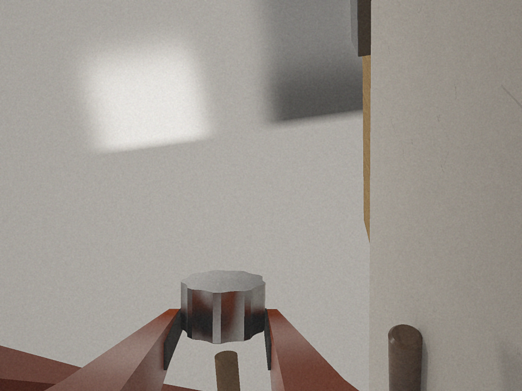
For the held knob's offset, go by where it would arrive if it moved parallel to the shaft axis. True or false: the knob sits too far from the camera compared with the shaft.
False

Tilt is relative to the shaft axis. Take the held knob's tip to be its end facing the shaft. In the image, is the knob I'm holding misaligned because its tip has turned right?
No
